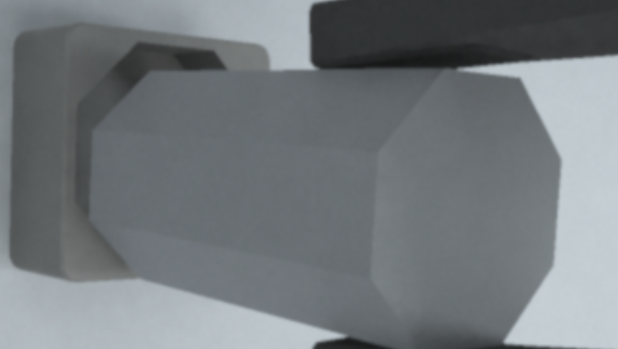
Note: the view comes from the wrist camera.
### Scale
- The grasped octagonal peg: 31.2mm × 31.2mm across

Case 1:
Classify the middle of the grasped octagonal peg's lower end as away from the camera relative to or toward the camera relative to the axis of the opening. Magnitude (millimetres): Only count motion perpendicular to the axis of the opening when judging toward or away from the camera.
Toward, 1.4 mm
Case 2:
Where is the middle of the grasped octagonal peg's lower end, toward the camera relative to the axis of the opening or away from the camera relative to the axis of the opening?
Toward
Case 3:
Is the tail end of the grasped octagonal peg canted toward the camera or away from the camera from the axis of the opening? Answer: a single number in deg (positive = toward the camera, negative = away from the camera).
0
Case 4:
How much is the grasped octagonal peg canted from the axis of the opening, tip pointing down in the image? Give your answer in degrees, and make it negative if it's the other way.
-2
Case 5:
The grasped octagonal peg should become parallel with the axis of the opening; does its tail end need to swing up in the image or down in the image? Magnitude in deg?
Up, 2°
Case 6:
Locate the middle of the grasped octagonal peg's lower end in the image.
(181, 176)
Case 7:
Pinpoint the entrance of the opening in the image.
(174, 156)
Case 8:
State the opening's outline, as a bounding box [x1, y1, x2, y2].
[75, 43, 260, 266]
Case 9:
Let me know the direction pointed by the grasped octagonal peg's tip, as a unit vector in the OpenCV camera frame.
[-0.65, -0.09, 0.76]
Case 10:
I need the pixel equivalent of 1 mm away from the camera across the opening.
5.3
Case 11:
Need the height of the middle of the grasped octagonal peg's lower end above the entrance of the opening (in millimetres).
4.3 mm
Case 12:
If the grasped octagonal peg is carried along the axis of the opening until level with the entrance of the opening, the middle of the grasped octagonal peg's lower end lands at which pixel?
(165, 175)
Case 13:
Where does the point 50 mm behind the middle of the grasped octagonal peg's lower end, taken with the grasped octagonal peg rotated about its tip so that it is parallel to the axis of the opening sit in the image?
(423, 192)
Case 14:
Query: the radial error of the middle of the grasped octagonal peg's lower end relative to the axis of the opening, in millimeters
3.4 mm
